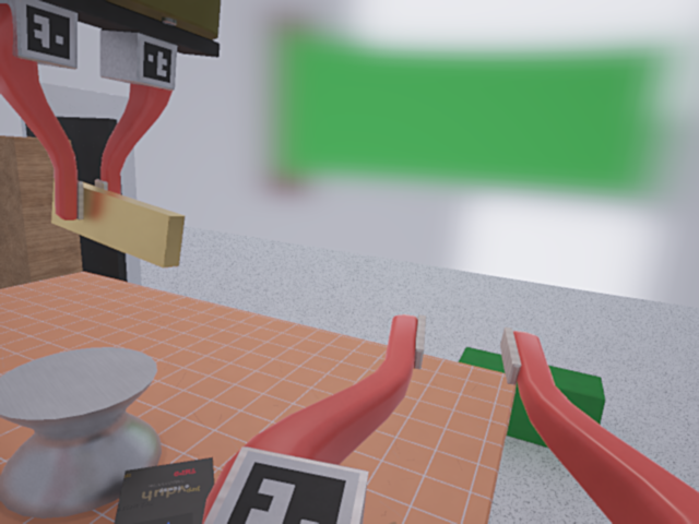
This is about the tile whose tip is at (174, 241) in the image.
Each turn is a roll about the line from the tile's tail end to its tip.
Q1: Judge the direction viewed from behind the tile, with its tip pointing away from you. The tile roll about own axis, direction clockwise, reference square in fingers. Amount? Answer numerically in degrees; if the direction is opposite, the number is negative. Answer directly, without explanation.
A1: -4

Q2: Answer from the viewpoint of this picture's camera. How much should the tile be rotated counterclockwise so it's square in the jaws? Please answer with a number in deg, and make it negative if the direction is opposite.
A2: 4
